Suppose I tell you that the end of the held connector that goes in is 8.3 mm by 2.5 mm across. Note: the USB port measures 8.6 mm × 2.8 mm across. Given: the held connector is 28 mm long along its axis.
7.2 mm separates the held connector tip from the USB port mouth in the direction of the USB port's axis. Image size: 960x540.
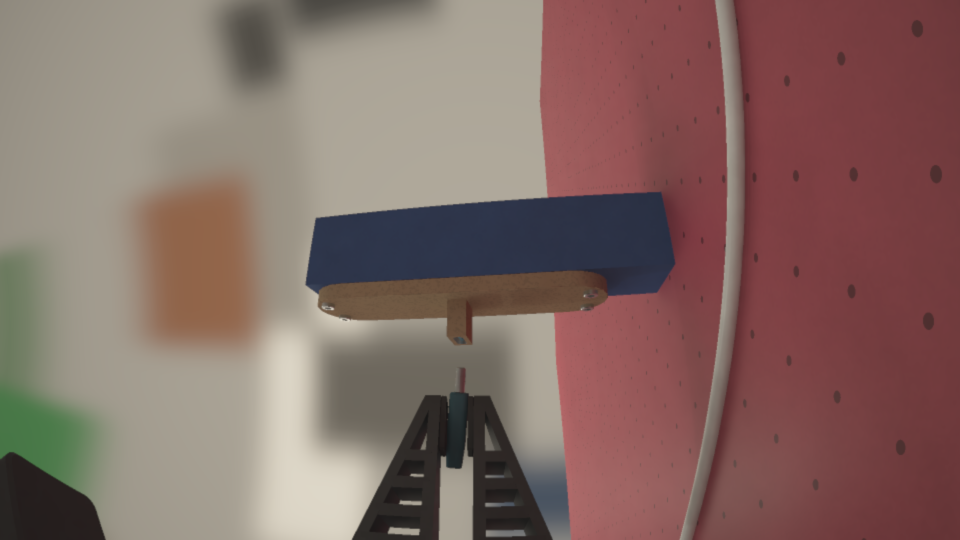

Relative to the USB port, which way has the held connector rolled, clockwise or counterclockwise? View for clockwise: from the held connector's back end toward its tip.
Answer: Clockwise

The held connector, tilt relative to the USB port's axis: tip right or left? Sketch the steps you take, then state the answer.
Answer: Tip at (461, 367)
20 mm back along its center line: (456, 438)
If it were straight, that would be at (461, 439)
The difference has a component of 4.8 px left
At about 3.66 px/mm, that's 4.8 / 3.66 = 1.3 mm
Its back end leans asin(1.3 / 20) = 4° that way, so its tip points right
Answer: Right

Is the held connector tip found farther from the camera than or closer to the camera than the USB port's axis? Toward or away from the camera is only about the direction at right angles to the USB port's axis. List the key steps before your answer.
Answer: Tip at (461, 367), USB port at (460, 340)
Gap along the axis ≈ 7.2 mm
Pushed straight in, it lands at (461, 342)
Its miss has a component of 2.1 px farther from the camera
Scale that way ≈ 0.81 px/mm
Offset = 2.1 / 0.81 = 2.6 mm
Answer: Farther

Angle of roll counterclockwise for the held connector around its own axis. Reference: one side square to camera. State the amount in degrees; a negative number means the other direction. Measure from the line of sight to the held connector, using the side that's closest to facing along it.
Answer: 3

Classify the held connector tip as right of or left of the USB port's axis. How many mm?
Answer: Right, 0.5 mm

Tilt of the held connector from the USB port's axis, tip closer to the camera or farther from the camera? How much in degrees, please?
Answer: Closer, 8°
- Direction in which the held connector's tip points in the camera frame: [0.07, -0.97, 0.24]
